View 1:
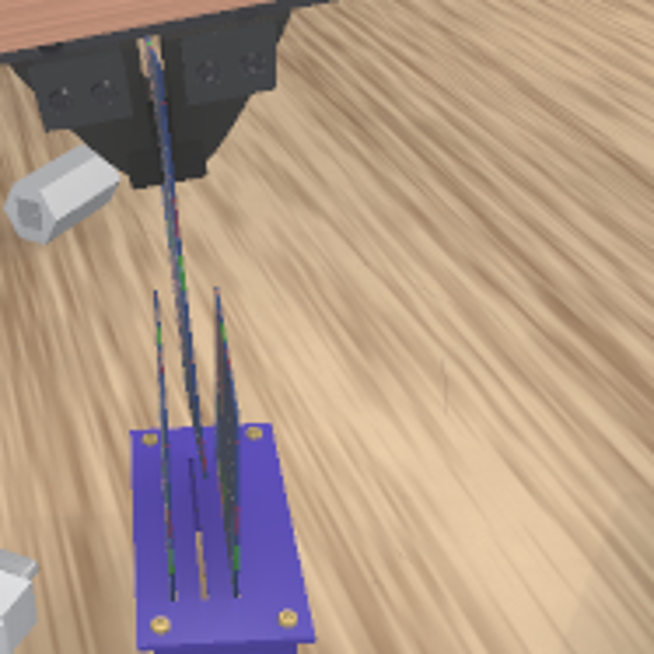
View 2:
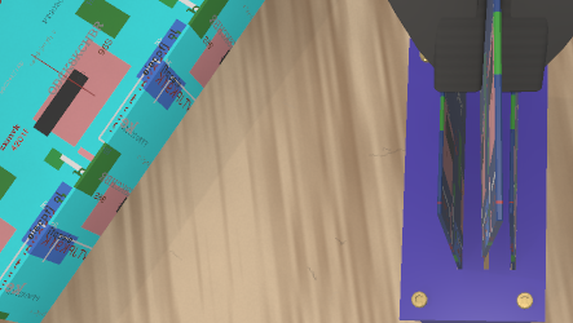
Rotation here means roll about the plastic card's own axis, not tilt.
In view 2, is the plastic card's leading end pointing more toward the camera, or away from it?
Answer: Away
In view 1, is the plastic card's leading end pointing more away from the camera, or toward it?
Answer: Away
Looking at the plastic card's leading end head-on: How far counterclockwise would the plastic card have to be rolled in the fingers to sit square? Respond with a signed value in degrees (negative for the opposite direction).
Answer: 1
